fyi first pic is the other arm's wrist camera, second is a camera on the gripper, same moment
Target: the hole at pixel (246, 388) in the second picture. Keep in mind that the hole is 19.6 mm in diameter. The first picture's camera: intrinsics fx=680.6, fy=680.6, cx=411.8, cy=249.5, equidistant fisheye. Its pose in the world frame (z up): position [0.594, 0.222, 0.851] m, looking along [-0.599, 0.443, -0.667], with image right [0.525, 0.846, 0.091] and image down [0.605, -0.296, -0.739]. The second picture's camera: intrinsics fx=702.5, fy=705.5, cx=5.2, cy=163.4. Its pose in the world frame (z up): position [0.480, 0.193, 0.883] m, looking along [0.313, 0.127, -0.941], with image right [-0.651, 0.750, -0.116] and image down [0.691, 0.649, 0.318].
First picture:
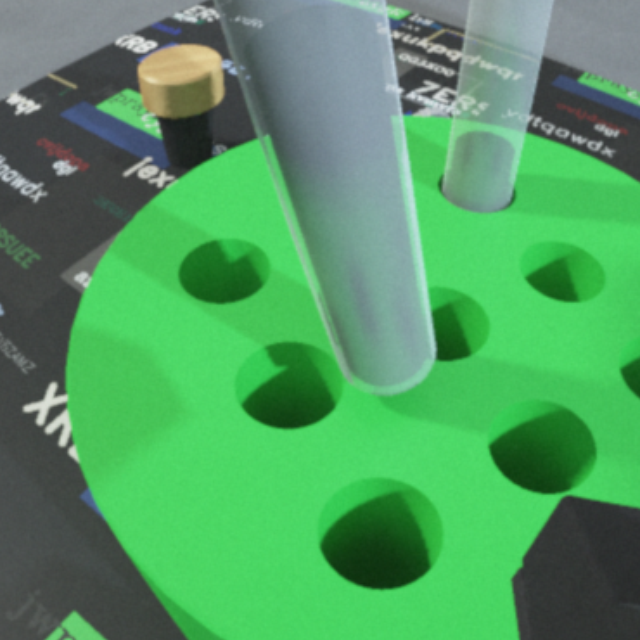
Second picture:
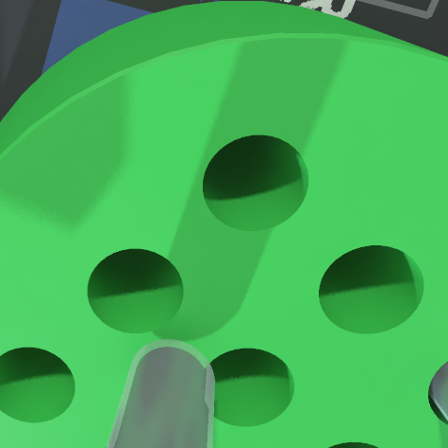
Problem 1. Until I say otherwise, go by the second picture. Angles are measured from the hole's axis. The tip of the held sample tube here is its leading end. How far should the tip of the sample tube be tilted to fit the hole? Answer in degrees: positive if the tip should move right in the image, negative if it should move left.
-8°
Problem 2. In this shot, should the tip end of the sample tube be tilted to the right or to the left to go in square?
It should be tilted to the left.
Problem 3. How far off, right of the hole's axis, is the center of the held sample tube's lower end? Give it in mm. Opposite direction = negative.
-14.1
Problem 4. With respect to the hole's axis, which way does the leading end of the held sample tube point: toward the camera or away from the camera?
Away
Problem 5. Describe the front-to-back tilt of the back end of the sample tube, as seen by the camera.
Leaning toward the camera
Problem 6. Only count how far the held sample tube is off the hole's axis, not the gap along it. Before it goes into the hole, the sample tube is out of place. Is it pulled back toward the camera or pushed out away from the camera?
Pulled back
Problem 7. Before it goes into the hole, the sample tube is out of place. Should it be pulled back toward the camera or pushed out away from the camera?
Pushed out
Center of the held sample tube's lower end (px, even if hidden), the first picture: [387, 355]
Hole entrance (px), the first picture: [440, 322]
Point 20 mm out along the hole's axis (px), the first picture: [454, 246]
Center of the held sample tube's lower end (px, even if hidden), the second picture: [171, 376]
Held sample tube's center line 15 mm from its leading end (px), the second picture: [165, 413]
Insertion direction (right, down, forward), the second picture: [0.12, -0.32, 0.94]
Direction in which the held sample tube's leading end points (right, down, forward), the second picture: [0.30, -0.17, 0.94]
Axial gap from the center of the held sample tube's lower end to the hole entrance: 6.1 mm
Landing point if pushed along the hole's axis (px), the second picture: [168, 359]
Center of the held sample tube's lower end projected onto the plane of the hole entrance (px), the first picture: [385, 376]
